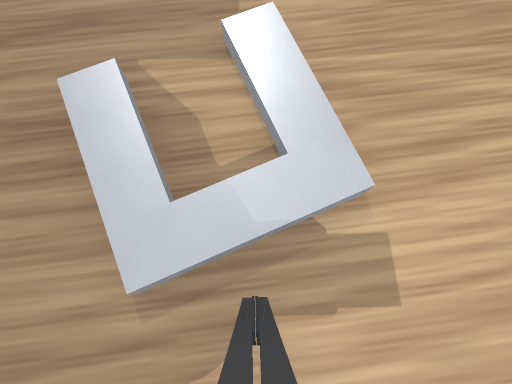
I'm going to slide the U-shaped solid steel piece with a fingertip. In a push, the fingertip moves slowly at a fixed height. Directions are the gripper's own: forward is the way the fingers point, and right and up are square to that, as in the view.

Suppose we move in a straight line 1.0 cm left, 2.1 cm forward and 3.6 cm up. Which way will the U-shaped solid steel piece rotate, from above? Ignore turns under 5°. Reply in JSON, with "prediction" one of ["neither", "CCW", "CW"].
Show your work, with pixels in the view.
The push goes from (255, 302) to (228, 197).
In the view, it goes mostly up.
The center of mass is at (217, 150).
The push's line passes through the center of mass.
Pushing up, through the center of mass, slides it with almost no turn.
Answer: {"prediction": "neither"}
